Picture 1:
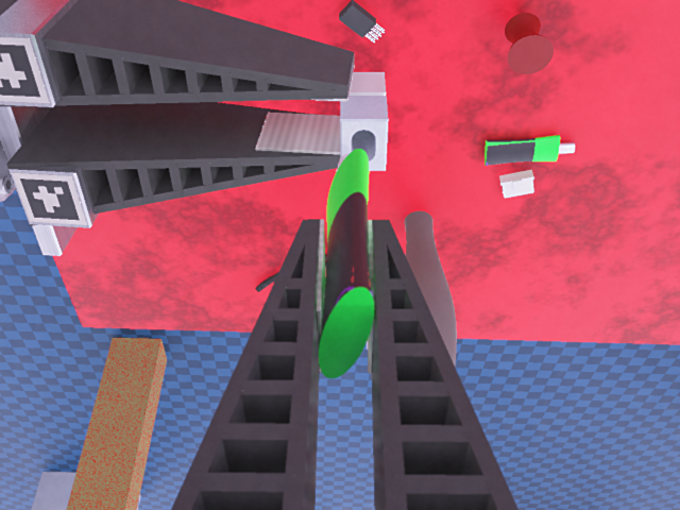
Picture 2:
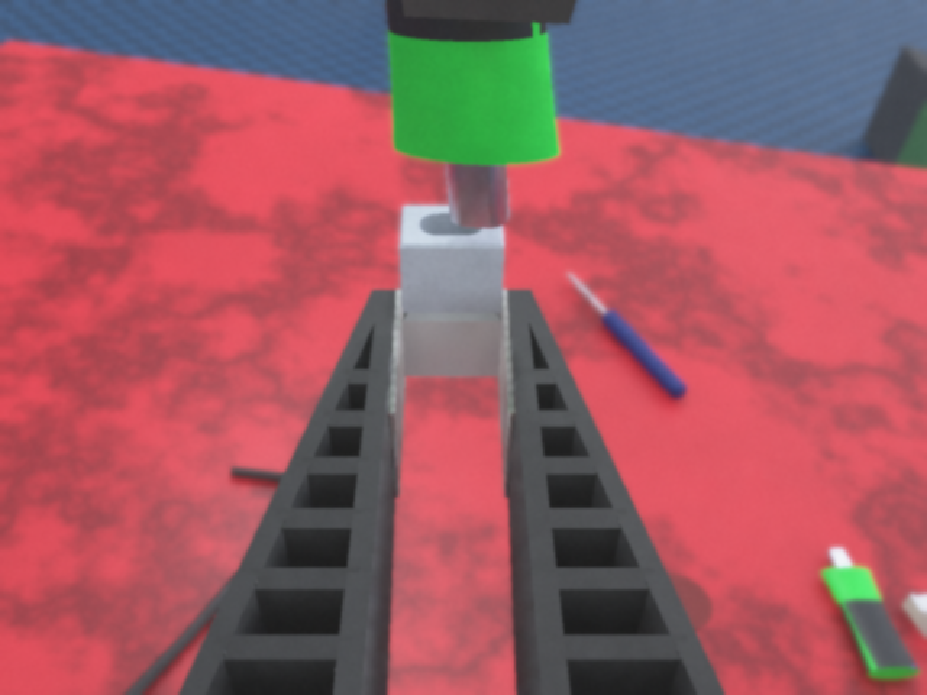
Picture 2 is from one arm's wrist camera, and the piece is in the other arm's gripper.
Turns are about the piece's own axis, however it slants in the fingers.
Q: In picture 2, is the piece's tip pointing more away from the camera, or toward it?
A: Away

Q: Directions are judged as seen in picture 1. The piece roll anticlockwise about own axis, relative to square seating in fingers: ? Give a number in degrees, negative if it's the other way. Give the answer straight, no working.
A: -15

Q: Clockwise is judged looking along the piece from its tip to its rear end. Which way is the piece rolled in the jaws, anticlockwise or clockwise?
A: Anticlockwise

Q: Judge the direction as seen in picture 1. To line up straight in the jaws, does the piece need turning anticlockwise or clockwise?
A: Anticlockwise

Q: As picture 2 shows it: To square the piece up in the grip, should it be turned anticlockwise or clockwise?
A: Anticlockwise
